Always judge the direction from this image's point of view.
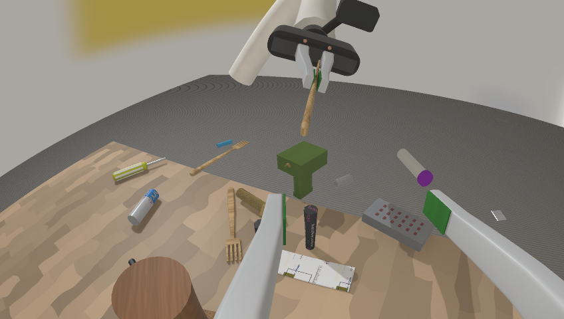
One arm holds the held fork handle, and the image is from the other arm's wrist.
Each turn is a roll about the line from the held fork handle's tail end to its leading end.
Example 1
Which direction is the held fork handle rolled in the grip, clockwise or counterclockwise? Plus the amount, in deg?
counterclockwise, 11.2 degrees
